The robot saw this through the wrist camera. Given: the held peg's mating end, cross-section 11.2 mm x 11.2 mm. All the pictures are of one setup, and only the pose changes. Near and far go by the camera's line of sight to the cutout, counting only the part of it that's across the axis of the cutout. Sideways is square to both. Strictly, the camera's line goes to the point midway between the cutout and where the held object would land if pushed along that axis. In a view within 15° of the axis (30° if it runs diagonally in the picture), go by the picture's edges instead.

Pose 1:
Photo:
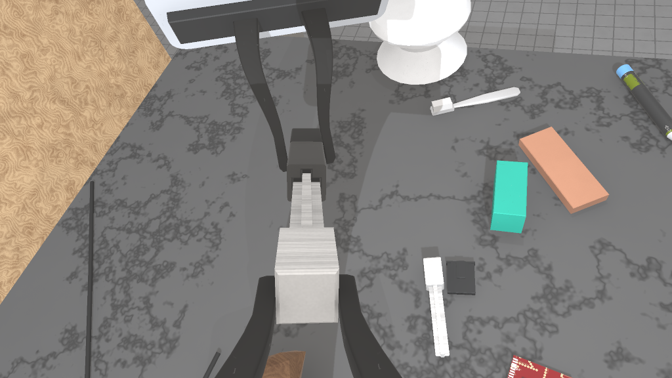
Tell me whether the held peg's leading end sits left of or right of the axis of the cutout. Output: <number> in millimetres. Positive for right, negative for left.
0.0

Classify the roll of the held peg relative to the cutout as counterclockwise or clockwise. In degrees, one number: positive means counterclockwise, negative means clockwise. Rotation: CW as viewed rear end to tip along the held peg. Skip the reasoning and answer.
0

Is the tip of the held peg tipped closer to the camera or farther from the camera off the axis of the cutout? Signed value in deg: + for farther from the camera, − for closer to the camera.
0

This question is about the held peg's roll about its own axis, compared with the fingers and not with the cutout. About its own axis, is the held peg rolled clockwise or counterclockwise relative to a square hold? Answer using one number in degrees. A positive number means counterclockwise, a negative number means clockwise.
0

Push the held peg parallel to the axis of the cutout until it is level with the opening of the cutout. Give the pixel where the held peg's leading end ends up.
(306, 183)

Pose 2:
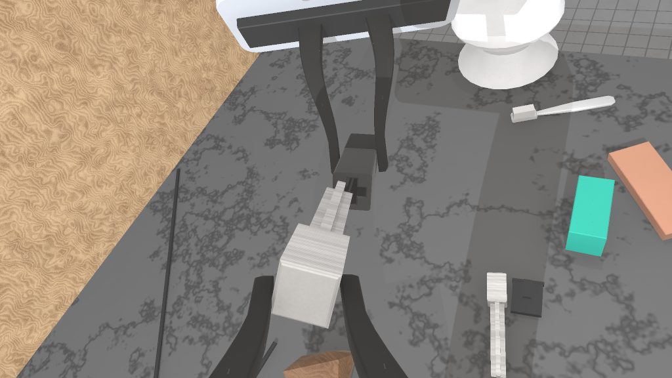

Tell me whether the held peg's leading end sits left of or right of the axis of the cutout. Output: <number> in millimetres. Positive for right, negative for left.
-4.9

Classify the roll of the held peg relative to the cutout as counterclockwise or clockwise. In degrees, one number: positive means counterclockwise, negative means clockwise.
-11

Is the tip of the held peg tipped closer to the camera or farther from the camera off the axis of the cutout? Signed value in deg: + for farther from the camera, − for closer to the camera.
3

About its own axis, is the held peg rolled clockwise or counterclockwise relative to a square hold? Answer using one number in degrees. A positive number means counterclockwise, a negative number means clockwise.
-12

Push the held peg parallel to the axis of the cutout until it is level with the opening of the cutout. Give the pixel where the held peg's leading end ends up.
(340, 190)

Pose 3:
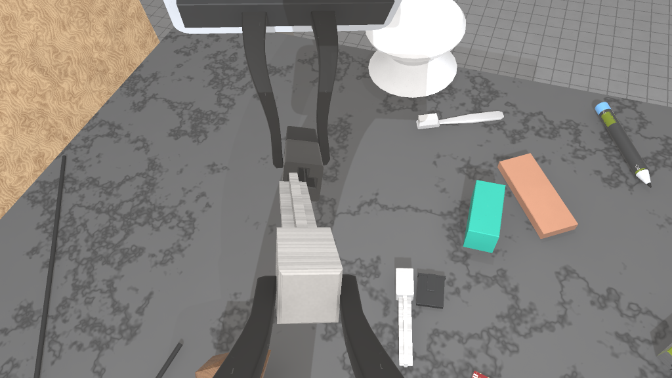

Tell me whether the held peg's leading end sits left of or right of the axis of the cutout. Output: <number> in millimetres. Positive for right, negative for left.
-4.1

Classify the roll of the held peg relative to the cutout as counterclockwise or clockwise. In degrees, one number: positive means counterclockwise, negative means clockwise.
4

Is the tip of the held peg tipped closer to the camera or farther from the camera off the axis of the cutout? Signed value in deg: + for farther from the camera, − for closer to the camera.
0

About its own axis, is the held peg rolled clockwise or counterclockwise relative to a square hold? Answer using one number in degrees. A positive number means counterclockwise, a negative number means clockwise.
-3

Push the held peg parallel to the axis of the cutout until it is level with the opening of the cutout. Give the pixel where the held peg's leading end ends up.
(292, 181)

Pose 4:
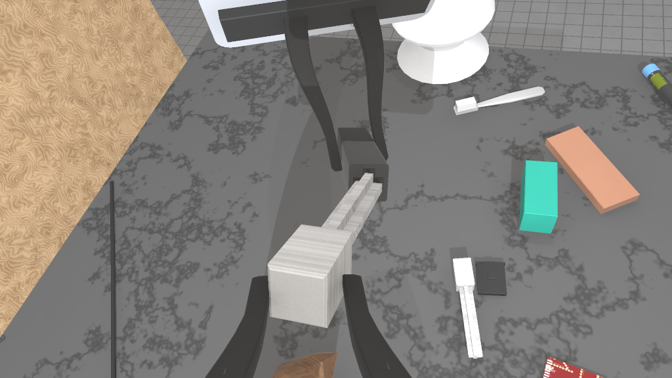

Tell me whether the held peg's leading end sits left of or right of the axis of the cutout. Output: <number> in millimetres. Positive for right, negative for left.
-0.1

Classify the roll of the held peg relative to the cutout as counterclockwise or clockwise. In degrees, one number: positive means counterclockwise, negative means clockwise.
0

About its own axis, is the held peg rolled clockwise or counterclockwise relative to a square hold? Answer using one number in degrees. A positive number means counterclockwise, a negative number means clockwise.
0

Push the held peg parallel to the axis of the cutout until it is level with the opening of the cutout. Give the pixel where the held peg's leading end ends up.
(368, 183)
